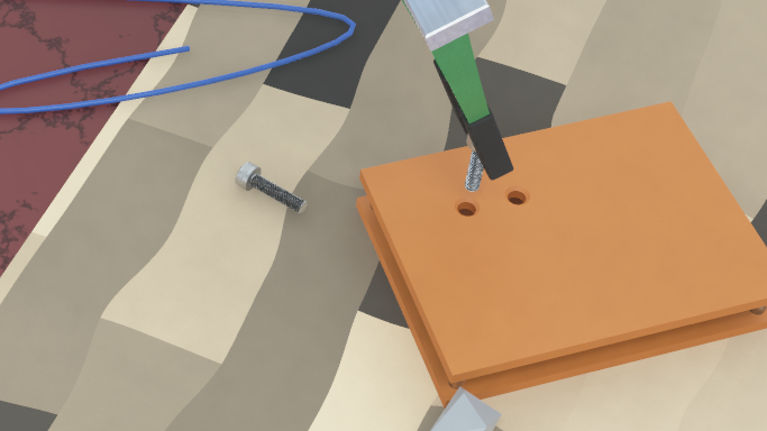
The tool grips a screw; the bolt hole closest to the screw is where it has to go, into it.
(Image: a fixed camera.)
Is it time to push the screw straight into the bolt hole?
Yes. It's lined up and straight, so guide it straight in.
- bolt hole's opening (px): (467, 206)
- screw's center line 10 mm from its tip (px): (476, 166)
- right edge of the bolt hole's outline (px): (476, 208)
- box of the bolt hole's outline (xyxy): [458, 199, 476, 213]
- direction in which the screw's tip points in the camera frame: [0.01, 0.60, 0.80]
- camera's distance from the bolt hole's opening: 46.6 cm
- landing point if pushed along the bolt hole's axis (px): (467, 206)
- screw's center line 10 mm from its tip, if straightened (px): (476, 166)
